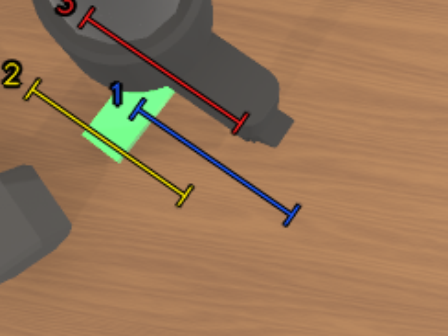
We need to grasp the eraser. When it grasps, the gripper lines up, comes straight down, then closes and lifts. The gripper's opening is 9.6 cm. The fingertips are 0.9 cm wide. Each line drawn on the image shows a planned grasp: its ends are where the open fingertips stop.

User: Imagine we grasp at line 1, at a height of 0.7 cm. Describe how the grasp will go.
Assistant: A finger hits the eraser on the way in.
